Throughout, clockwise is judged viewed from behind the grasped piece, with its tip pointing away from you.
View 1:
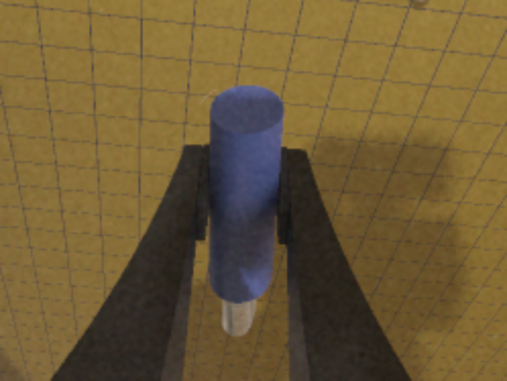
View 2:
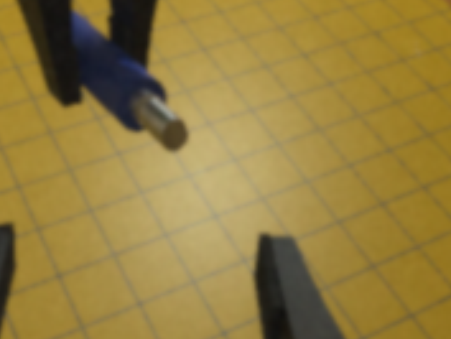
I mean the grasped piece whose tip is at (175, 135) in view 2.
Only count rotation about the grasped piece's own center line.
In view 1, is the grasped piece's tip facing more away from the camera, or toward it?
Away

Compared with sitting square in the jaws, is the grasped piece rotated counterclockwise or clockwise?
Clockwise
